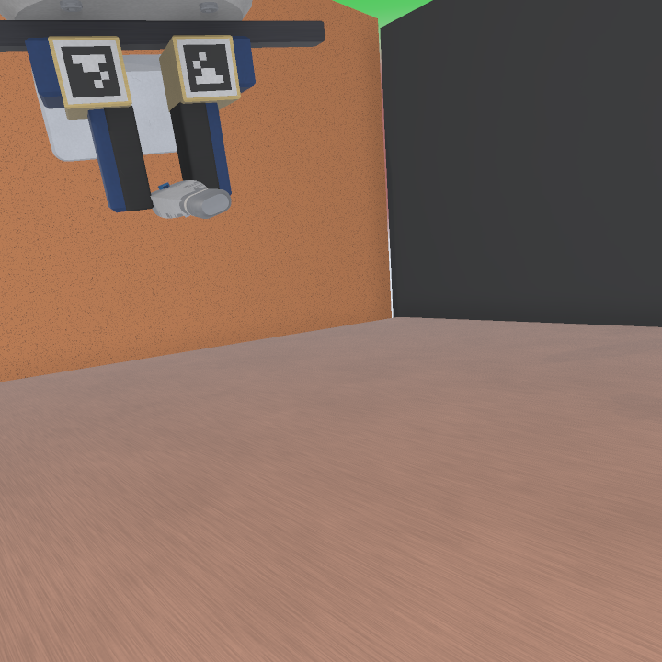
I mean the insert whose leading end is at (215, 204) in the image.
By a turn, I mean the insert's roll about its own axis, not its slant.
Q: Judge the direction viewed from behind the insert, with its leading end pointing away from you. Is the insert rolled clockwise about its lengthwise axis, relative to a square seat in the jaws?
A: yes

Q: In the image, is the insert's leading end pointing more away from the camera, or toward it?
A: toward

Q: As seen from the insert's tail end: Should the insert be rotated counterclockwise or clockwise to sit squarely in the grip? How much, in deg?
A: 15° counterclockwise
